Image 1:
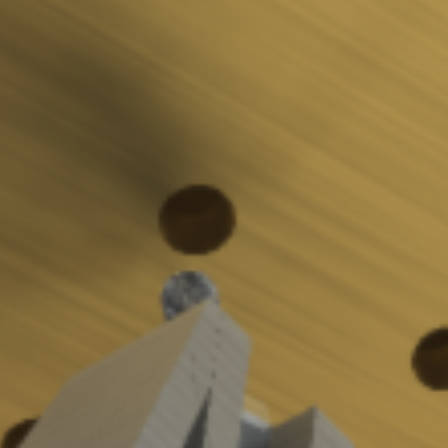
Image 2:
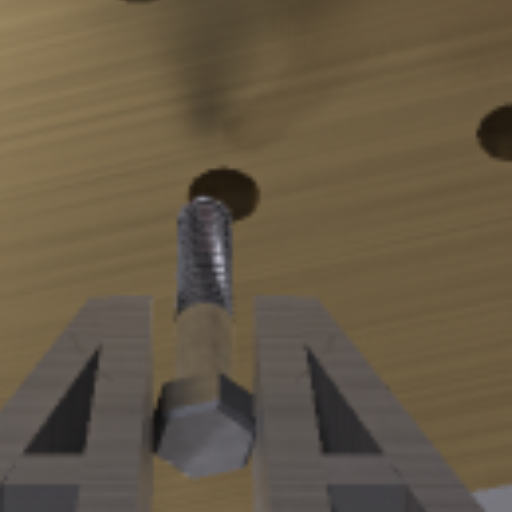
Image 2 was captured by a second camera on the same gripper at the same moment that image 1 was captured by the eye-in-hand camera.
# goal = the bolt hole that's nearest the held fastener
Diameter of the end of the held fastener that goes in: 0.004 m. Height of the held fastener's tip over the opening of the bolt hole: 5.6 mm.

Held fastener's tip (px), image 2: (204, 217)
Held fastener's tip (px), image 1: (188, 293)
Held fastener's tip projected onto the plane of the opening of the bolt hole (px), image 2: (205, 167)

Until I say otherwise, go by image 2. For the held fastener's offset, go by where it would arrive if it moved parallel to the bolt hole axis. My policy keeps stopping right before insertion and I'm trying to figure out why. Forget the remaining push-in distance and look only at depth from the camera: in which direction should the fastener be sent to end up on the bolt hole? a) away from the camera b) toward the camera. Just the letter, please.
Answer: a

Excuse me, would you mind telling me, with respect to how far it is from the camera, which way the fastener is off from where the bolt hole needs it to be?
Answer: Too near the camera
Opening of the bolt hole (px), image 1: (197, 220)
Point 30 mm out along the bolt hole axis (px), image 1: (255, 434)
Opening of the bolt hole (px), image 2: (223, 196)
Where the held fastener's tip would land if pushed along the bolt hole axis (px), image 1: (179, 257)

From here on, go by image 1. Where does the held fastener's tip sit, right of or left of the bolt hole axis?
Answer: Left
